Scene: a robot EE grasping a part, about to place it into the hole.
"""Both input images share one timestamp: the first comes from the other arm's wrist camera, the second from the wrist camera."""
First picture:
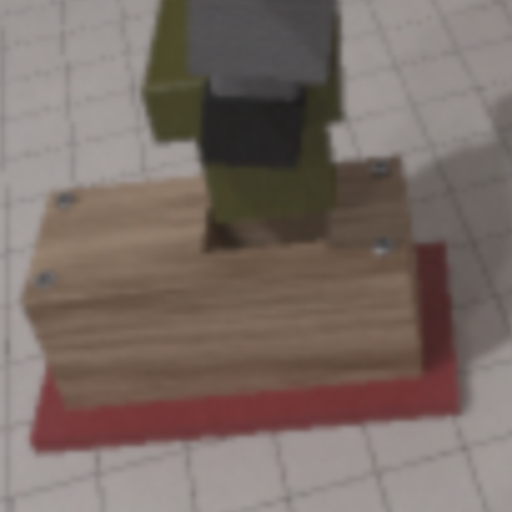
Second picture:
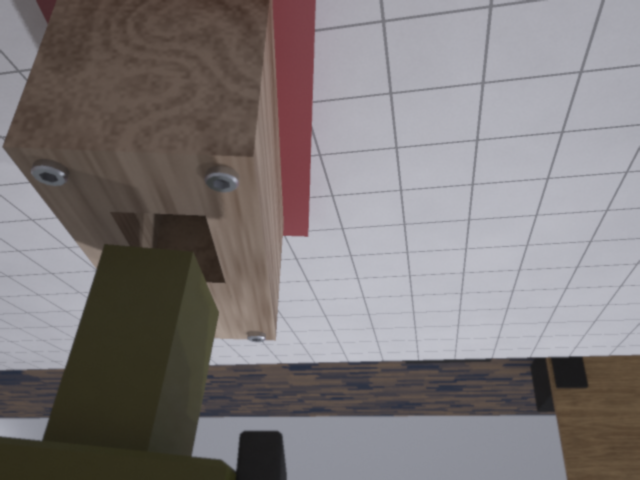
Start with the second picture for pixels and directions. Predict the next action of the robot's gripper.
Swing the part's back end 4 degrees right, pivoting on its tip. Move the part 4.1 mm to the far side. Then slide it straight in.
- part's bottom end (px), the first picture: x=277, y=196
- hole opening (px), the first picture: x=267, y=221
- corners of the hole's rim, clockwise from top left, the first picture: x=207, y=203, x=330, y=190, x=329, y=240, x=201, y=253
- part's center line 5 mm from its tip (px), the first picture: x=273, y=180
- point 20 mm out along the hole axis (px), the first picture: x=252, y=161
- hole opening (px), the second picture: x=174, y=251
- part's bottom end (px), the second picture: x=168, y=282
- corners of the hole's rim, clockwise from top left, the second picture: x=109, y=211, x=205, y=215, x=225, y=283, x=150, y=280
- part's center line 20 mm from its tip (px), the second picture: x=143, y=383
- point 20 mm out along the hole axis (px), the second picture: x=159, y=343
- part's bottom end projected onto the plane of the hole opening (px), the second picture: x=175, y=243
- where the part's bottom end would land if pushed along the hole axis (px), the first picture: x=282, y=222

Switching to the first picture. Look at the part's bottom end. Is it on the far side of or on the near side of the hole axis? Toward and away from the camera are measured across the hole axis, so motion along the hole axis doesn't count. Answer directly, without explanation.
near side

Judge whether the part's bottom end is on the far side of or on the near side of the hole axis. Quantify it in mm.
1.7 mm to the near side
